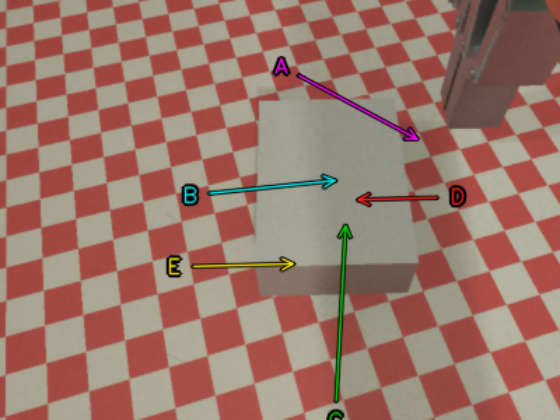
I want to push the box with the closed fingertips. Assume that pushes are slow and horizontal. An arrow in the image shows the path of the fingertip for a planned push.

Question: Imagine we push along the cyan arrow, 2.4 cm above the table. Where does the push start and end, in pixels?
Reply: From [209, 193] to [334, 180]

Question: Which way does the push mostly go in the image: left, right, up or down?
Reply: right

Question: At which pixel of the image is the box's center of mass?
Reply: [330, 192]

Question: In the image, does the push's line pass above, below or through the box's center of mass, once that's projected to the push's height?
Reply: Through it

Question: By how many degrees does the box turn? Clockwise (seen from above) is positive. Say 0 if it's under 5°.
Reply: 0
